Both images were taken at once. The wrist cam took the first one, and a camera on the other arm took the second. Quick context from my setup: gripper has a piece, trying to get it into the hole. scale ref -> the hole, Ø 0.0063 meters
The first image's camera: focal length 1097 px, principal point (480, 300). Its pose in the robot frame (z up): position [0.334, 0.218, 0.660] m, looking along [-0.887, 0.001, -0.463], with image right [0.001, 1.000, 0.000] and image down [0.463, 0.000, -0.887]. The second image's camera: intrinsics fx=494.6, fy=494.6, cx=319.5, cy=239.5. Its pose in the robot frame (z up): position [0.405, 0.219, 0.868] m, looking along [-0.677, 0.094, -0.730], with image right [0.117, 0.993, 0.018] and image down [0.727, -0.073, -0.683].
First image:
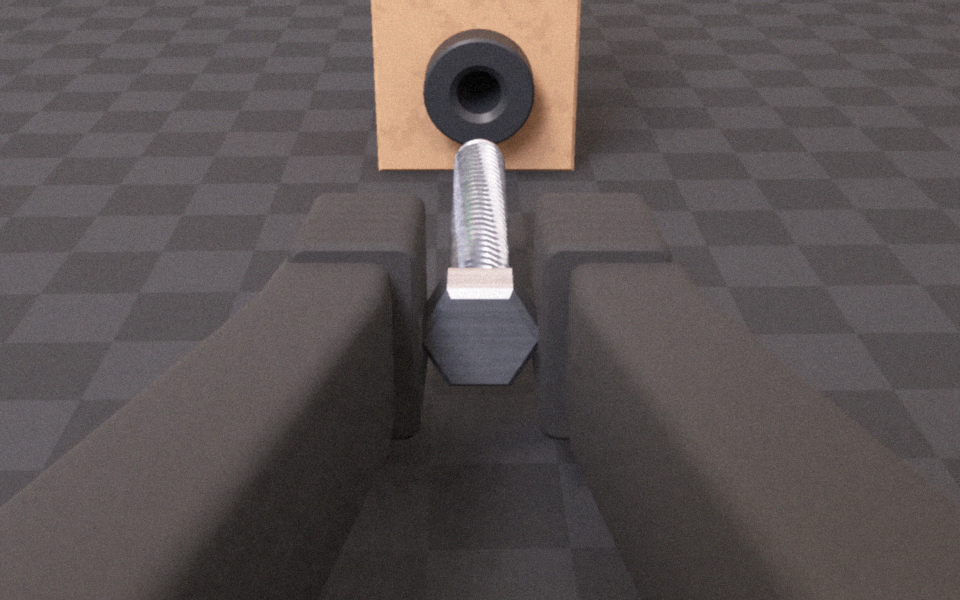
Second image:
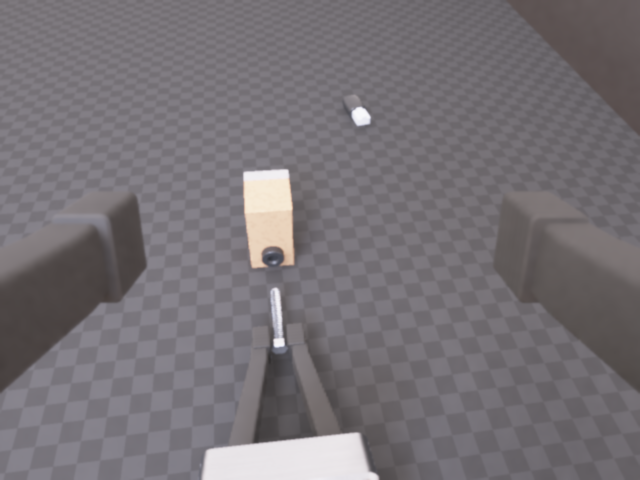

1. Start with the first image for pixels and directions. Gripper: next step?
It's lined up and straight, so guide it straight in.
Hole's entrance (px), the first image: (478, 94)
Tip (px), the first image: (479, 161)
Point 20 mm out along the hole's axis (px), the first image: (478, 143)
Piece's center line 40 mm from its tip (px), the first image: (480, 326)
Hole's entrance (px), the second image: (273, 259)
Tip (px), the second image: (275, 291)
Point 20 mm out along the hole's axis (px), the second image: (274, 283)
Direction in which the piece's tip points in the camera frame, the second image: [-0.12, -0.73, 0.68]
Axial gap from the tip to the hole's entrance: 26.5 mm
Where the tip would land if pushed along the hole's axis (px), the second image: (273, 259)
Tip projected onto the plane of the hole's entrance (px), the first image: (479, 95)
